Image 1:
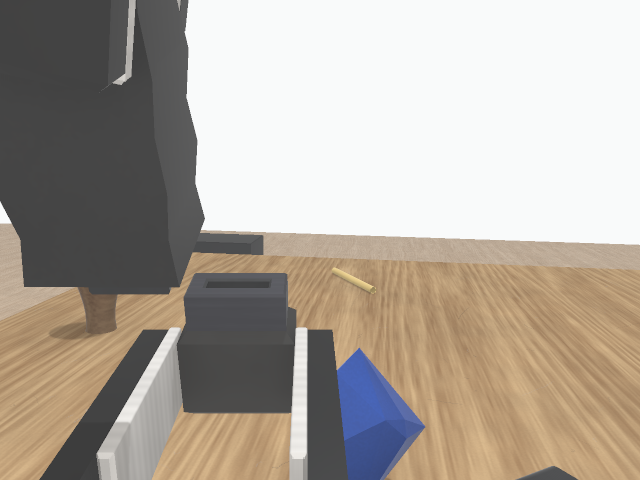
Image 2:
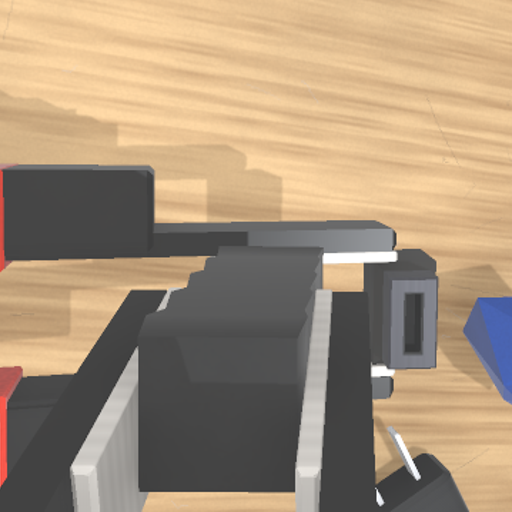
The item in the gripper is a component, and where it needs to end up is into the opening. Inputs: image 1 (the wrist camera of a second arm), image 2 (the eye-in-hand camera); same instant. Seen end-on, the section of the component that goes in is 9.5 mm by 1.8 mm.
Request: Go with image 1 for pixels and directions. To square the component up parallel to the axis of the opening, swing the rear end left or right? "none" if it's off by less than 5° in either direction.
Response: none

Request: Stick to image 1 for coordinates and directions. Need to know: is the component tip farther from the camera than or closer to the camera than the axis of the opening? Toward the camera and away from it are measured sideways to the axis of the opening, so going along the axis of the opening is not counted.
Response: Closer

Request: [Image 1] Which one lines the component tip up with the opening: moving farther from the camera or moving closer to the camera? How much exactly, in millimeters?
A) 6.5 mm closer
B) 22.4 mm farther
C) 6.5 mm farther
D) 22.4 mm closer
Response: B

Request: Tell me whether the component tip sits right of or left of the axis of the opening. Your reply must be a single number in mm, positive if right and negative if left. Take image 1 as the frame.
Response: -14.6

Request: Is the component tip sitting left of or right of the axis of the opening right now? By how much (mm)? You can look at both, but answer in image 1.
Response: 14.6 mm left

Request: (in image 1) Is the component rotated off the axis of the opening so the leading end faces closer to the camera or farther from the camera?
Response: Farther

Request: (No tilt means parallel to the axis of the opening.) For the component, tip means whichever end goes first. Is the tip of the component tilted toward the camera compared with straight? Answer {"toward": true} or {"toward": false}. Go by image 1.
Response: {"toward": false}

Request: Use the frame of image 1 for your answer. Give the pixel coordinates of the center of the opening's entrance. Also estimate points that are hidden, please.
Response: (237, 283)

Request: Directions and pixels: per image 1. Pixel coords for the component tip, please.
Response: (132, 290)

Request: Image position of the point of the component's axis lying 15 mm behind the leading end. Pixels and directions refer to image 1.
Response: (110, 173)

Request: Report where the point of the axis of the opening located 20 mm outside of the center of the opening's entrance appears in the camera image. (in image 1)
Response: (231, 168)

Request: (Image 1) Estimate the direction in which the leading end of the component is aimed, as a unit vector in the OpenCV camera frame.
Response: [-0.01, 0.87, 0.48]

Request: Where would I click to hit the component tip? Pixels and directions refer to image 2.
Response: (274, 289)

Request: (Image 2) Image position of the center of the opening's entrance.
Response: (413, 324)

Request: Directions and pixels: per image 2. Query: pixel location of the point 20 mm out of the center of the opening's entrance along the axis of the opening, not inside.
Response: (440, 357)

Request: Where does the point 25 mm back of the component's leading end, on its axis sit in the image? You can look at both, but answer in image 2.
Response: (255, 333)

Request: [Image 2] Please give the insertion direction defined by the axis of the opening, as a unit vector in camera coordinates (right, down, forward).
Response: [-0.14, -0.07, 0.99]

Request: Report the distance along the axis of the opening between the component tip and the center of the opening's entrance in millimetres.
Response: 11.3 mm

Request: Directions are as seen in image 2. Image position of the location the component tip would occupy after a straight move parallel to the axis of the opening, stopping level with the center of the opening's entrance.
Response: (273, 275)

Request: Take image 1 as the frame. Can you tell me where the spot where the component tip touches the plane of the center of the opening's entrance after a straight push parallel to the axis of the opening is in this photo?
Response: (143, 369)

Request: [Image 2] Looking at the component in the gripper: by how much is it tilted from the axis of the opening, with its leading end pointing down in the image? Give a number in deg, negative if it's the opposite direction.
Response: 0

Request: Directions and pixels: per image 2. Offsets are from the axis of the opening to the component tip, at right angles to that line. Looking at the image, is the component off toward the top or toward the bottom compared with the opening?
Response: It's off toward the top of the image.

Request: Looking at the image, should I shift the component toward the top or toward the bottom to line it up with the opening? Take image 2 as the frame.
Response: Shift it toward the bottom of the image.
